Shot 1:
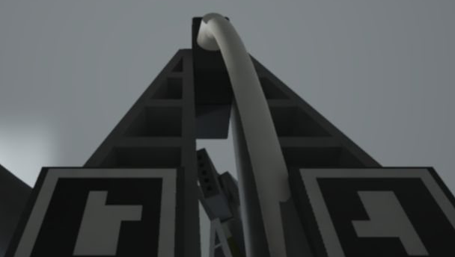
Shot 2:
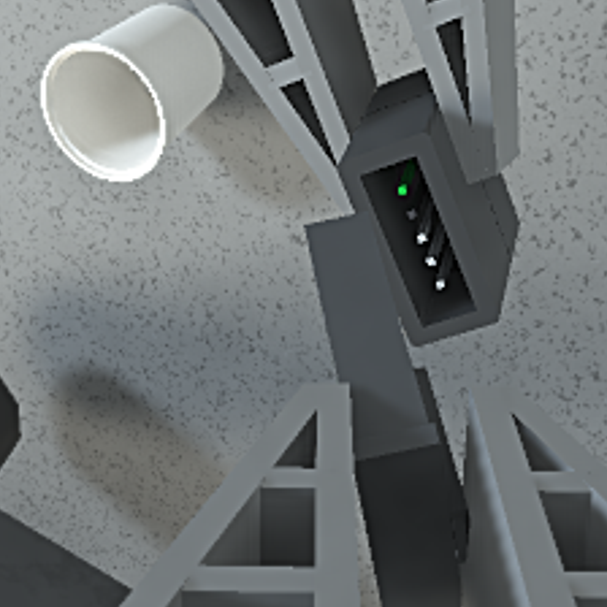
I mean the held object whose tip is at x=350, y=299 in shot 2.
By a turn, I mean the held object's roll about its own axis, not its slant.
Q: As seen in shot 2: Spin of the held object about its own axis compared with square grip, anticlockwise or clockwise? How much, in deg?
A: 10.6° anticlockwise
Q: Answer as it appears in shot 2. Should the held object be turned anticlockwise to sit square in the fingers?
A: no
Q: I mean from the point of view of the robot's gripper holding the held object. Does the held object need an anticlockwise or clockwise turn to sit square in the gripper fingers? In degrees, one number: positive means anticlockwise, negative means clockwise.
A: -10.6
